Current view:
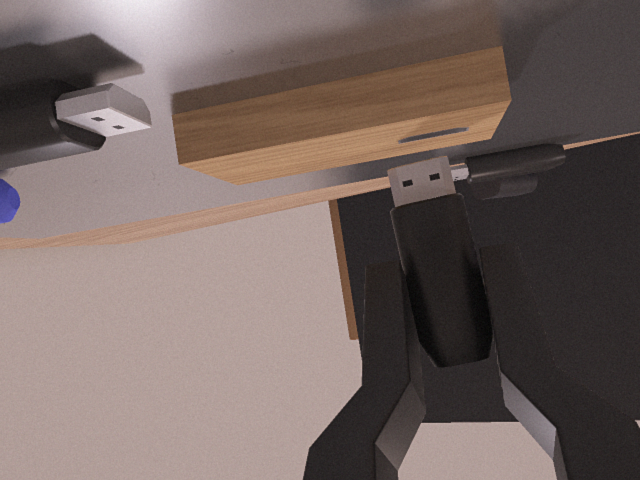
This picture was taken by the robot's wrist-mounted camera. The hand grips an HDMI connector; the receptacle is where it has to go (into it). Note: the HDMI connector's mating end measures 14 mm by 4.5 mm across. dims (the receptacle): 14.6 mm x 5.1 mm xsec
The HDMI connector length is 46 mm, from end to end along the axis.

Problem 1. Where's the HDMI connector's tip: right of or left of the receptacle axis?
left

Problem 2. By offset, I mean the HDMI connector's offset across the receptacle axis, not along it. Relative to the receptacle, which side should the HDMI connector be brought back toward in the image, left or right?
Right

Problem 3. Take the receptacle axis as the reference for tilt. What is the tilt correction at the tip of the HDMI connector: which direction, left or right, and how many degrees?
Right, 3.5°

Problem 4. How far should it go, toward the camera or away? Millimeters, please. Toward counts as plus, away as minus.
+5.1 mm

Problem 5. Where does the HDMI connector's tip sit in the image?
(416, 163)

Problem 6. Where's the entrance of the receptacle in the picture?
(433, 134)

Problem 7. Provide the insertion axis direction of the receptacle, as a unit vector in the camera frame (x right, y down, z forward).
[-0.15, -0.99, 0.05]

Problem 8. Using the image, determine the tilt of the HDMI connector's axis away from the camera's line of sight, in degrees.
81.9

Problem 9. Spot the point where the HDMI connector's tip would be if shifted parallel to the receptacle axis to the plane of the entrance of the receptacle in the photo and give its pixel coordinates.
(413, 142)

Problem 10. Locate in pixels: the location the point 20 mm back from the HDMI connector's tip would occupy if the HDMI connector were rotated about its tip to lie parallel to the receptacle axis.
(430, 249)
